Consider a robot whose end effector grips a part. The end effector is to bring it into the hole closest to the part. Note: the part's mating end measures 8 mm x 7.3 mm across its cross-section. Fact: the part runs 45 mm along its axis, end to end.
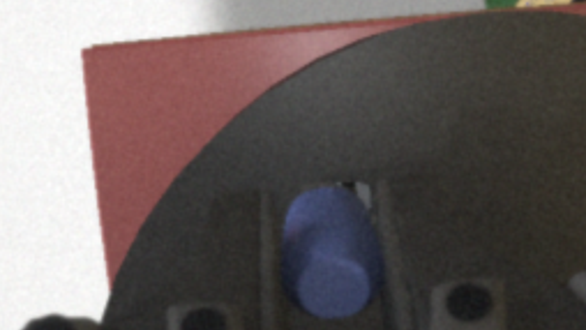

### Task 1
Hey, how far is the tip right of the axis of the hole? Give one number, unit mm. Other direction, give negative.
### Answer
-4
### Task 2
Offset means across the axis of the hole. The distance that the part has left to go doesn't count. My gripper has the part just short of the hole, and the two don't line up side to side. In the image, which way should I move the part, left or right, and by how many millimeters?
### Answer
Right, 4 mm
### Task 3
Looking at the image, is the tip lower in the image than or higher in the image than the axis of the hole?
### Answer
higher
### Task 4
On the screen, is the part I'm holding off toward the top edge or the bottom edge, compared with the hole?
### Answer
top
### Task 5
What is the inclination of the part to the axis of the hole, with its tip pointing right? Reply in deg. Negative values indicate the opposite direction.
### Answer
0
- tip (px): (326, 206)
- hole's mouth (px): (351, 206)
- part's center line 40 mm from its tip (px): (332, 276)
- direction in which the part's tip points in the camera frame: [-0.02, -0.03, 1.00]
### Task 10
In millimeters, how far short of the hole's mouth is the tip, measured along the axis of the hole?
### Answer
Hard to tell when looking along the axis: probably 1 to 16 mm. A side view would help.
